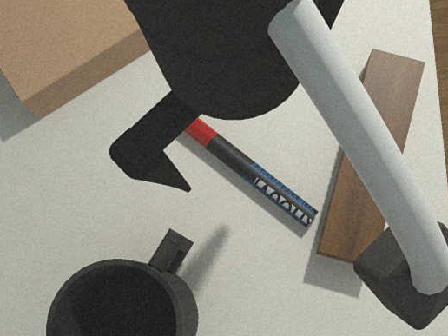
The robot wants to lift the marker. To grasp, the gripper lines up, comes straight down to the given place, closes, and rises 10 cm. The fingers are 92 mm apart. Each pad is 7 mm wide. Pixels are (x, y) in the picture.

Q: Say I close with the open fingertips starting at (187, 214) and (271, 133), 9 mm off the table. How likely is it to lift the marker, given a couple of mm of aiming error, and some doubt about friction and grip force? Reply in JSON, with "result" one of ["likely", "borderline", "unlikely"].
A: {"result": "likely"}
